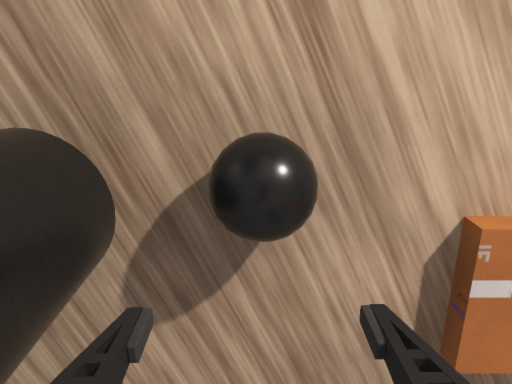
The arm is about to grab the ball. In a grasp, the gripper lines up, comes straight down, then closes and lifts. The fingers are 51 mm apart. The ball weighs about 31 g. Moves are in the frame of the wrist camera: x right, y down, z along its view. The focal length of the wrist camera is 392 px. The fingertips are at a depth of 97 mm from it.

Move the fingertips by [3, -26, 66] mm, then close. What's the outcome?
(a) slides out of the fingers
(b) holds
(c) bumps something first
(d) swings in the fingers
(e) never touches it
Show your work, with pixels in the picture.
Open fingertips: [202, 201] and [325, 200]
Their height above the table: 28 mm
Way in: clear.
The fingers overlap it by 18 mm from their tips.
Width at the pads: 43 mm
Once gripped, the pads press on it about 10° from head-on.
Weight: about 31 g
Center of mass: [263, 187], 4 mm horizontally from the middle of where it's gripped
The pads can hold that.
Answer: b

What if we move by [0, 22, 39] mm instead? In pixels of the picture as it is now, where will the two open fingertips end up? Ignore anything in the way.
[182, 343] and [329, 341]

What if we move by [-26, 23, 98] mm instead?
[152, 300] and [255, 298]
